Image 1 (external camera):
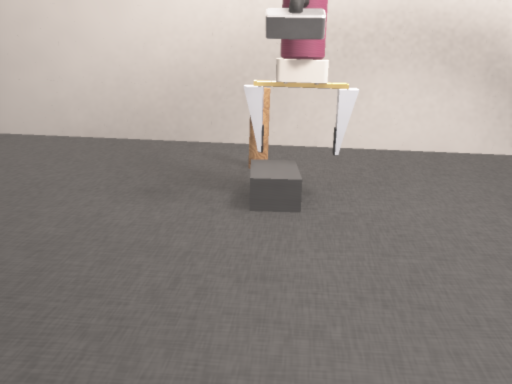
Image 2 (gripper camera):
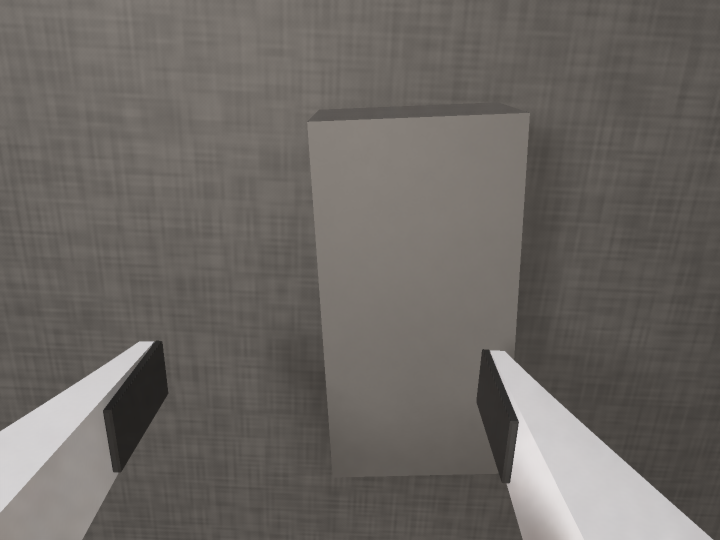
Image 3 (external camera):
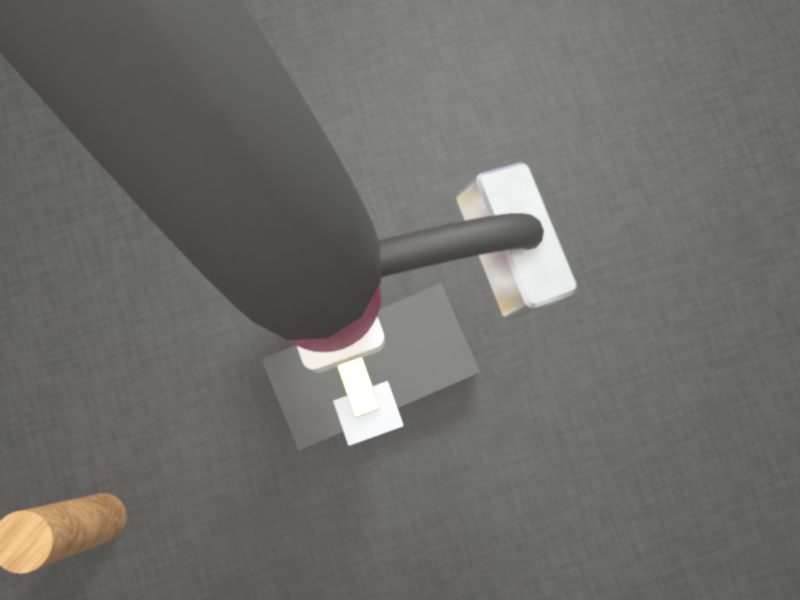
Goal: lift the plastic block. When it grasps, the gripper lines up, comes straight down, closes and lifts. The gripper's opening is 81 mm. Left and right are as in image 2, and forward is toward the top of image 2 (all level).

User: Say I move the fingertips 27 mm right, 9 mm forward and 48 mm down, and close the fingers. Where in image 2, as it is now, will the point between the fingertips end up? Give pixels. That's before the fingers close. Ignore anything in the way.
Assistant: (414, 272)

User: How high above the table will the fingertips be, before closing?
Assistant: 6 mm

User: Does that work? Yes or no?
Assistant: Yes

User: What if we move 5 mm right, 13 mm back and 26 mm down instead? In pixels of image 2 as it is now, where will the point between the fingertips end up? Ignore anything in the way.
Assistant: (345, 364)

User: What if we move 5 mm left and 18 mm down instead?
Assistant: (310, 338)

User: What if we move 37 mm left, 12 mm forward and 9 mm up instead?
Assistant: (162, 345)

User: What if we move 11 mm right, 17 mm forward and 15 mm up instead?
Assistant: (364, 339)
